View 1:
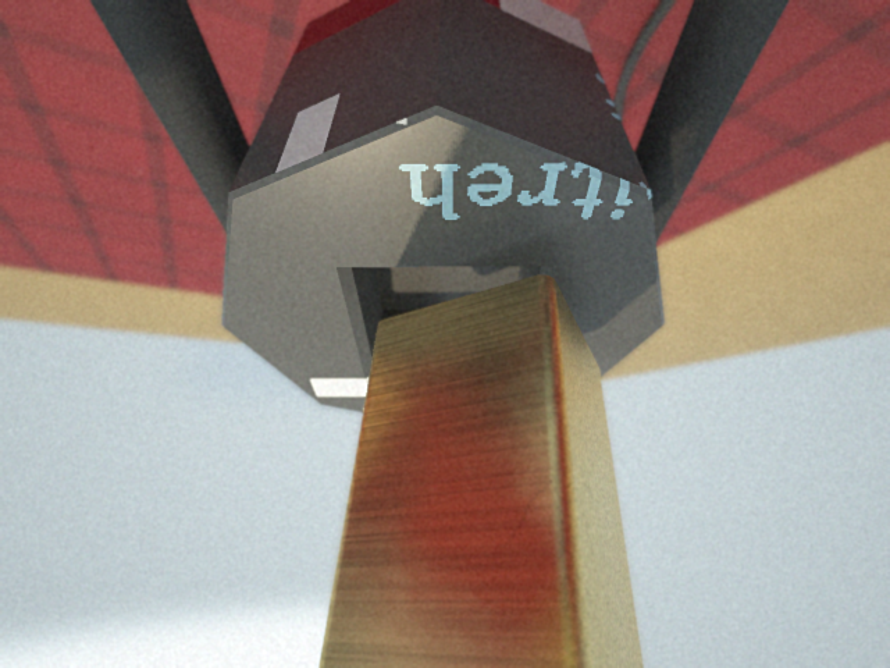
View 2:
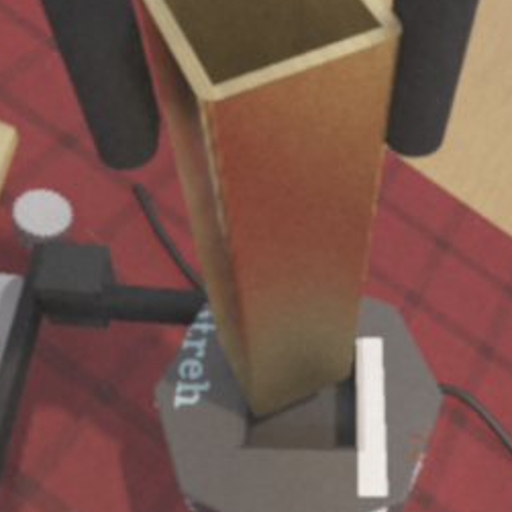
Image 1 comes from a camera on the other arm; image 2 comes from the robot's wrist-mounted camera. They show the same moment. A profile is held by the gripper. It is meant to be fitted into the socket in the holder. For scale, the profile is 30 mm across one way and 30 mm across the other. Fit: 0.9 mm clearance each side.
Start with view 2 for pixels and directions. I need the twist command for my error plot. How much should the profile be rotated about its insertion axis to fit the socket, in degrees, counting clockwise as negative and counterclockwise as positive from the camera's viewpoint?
-27°
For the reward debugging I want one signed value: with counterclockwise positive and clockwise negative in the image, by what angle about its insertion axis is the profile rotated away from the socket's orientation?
27°
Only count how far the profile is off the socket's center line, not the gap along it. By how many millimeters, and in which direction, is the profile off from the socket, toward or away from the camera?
8.9 mm away from the camera
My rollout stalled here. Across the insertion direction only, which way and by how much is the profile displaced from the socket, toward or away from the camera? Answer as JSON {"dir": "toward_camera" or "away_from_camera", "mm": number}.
{"dir": "away_from_camera", "mm": 8.9}
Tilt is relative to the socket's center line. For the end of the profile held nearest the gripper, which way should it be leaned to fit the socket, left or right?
left
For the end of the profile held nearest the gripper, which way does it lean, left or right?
right
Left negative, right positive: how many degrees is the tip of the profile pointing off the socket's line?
-2°
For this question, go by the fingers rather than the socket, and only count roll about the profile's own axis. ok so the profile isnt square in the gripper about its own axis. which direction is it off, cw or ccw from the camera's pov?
ccw
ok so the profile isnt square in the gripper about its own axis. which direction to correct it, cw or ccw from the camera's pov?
cw
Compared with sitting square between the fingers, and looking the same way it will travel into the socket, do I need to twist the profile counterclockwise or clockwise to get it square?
clockwise
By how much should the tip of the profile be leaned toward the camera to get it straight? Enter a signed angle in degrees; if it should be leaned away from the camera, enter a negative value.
3°
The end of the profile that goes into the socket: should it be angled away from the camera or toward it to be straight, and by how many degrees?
Toward the camera, 3°
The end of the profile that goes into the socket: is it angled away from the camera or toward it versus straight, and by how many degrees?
Away from the camera, 3°
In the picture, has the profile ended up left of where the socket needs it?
Yes
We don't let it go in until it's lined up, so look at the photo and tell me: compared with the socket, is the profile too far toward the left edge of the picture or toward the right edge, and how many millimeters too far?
Toward the left edge, 4.4 mm
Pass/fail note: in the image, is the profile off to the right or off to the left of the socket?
Off to the left
